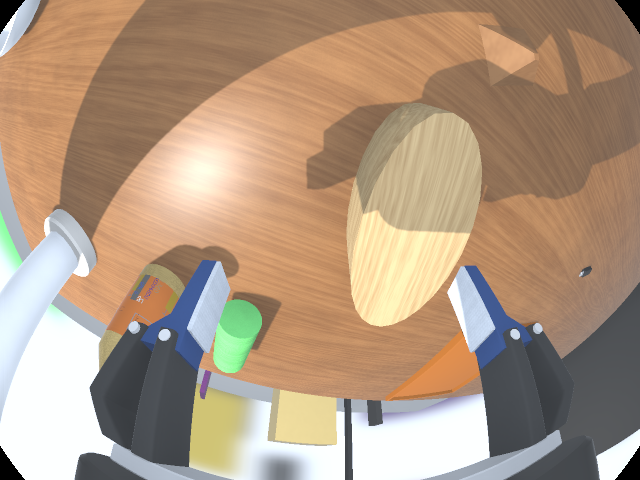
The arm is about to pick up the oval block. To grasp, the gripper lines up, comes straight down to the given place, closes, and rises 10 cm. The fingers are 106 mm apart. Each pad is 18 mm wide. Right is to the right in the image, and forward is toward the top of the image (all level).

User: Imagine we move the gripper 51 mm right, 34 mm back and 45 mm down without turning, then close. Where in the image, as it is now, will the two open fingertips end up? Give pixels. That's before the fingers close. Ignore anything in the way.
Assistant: [334, 265] and [471, 265]

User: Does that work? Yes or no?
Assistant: Yes
